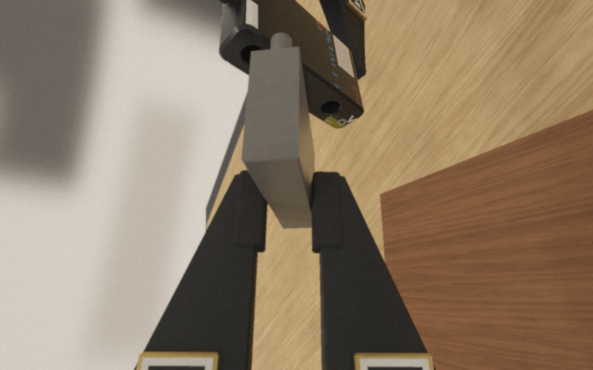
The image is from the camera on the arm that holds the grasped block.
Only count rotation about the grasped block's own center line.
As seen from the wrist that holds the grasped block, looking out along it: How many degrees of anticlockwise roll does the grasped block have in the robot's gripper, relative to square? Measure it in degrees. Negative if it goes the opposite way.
+9
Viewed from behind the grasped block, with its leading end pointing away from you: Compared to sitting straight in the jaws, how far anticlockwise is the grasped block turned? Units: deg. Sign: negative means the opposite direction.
+9
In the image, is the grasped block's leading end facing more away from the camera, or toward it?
Away
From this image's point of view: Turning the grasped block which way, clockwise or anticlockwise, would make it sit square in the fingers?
Clockwise
